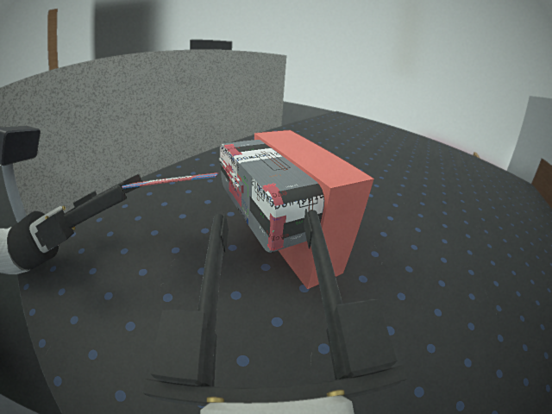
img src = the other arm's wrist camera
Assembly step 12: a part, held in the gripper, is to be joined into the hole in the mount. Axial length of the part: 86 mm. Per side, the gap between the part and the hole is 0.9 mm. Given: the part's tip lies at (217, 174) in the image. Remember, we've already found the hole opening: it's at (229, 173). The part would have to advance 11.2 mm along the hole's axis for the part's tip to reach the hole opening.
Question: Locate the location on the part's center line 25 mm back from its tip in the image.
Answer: (188, 177)

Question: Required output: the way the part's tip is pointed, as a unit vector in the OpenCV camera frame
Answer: [0.98, -0.11, 0.18]

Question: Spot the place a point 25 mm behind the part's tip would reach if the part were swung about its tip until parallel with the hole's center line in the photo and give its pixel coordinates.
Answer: (188, 180)

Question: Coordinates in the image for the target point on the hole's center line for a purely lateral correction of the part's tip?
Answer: (216, 175)

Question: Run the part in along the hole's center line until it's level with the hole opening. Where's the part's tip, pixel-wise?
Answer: (229, 172)

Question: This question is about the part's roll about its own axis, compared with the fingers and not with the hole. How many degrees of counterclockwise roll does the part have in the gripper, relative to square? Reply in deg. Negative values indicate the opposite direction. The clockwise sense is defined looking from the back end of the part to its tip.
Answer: +6

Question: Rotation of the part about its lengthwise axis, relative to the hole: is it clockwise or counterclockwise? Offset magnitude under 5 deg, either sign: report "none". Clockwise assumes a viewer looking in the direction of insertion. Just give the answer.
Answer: Counterclockwise

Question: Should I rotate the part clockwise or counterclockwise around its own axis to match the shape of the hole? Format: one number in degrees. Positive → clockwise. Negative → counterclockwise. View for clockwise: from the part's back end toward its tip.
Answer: +24

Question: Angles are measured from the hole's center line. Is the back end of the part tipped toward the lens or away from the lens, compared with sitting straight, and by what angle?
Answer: Away from the lens, 15°

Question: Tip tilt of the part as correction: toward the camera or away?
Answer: As correction, the tip should be tilted 15° away from the camera.

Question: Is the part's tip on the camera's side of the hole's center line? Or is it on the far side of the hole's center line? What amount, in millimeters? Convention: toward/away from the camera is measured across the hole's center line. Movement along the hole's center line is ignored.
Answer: Unclear from this view: probably between 9 mm to the camera's side and 5 mm to the far side. I'd look again from closer, or from another side.
